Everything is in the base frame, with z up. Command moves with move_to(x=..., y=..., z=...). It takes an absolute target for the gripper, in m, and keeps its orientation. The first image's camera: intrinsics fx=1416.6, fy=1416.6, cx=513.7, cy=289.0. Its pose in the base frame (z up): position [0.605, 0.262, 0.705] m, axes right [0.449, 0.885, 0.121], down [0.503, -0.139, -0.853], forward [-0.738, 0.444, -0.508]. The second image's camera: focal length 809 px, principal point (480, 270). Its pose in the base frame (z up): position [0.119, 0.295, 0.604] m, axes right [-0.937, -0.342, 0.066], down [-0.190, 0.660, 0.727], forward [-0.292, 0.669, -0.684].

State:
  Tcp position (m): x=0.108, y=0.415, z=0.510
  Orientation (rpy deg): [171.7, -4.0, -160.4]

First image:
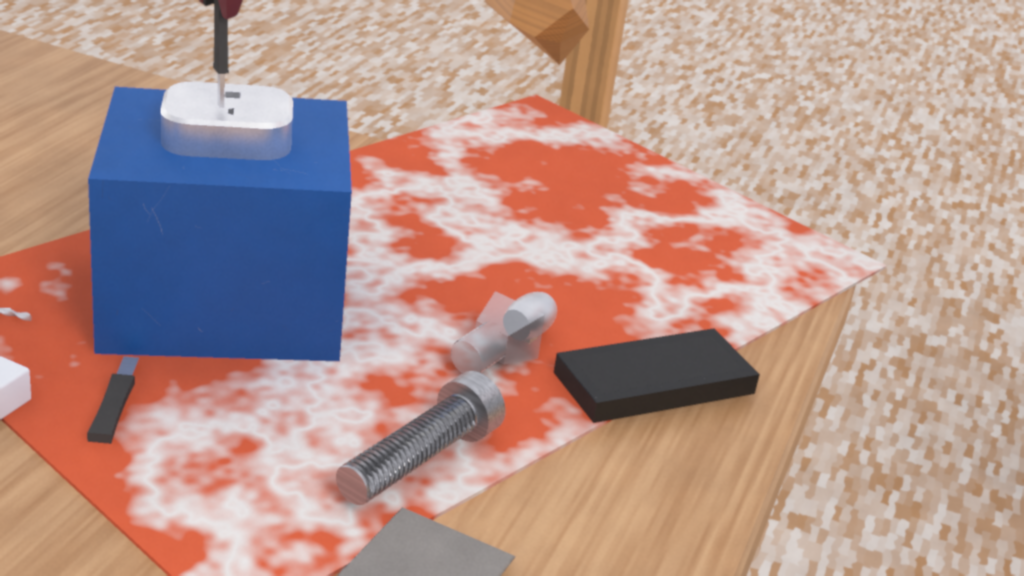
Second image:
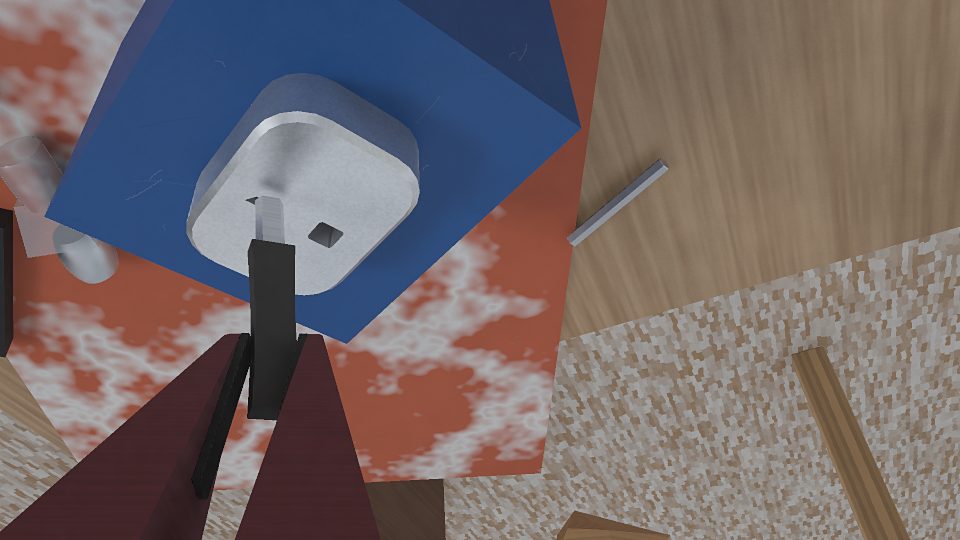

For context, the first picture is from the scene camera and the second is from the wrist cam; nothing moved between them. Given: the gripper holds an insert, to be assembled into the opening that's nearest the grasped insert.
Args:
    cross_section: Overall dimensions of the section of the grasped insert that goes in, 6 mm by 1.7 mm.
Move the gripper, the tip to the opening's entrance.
move_to(x=0.109, y=0.419, z=0.508)

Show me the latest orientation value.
[171.7, -4.0, -160.4]
